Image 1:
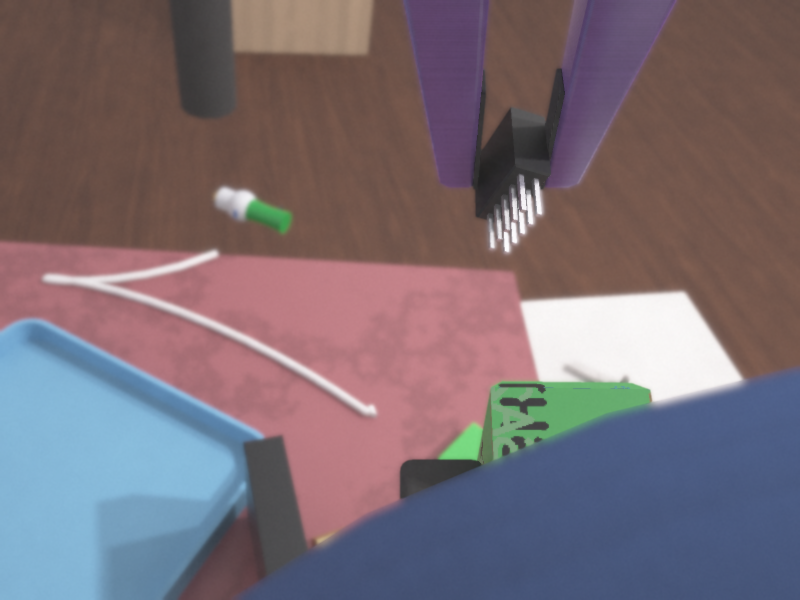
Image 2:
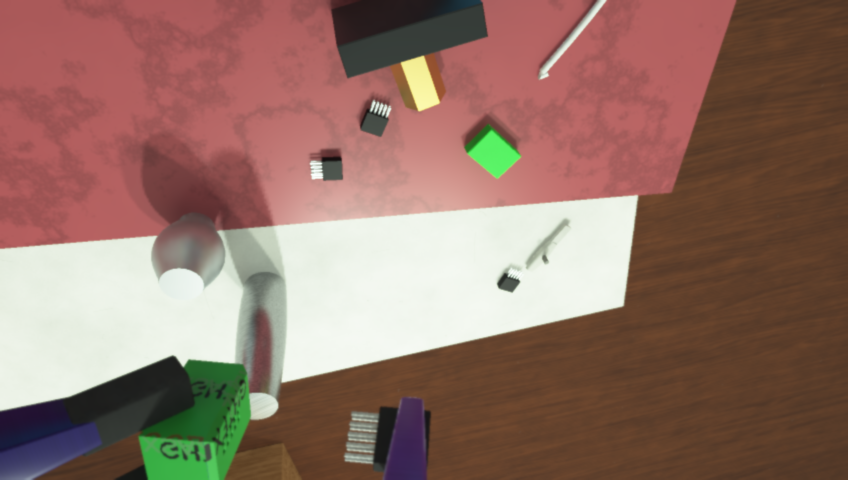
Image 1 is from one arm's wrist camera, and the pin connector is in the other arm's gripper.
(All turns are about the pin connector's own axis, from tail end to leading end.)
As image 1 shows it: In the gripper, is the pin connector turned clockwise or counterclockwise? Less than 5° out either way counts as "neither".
clockwise

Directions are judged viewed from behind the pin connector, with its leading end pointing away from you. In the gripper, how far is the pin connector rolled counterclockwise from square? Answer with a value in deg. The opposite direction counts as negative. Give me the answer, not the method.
+22.0

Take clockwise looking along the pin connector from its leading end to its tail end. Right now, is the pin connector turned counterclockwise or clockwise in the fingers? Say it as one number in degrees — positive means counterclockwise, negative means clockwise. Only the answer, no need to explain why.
-22.0

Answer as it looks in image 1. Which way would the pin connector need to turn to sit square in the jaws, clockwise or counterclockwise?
counterclockwise
